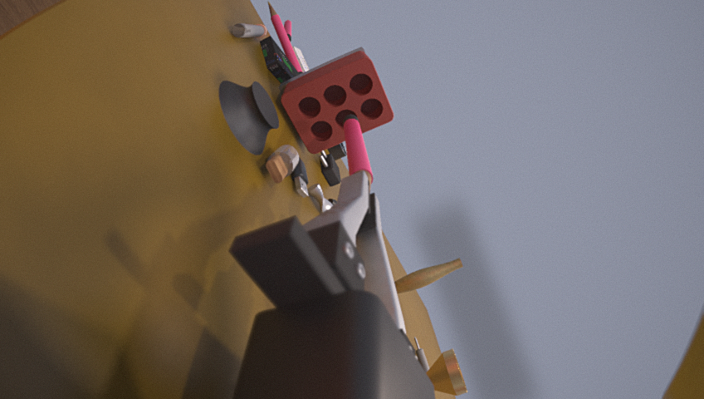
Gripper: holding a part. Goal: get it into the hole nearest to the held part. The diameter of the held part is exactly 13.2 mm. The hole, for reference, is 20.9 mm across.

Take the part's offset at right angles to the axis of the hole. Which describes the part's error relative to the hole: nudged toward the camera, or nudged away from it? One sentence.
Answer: It's nudged toward the camera.
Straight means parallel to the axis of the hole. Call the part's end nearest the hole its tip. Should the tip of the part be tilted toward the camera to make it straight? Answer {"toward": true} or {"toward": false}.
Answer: {"toward": true}
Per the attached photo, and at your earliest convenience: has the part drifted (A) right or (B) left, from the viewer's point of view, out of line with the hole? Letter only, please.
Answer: A
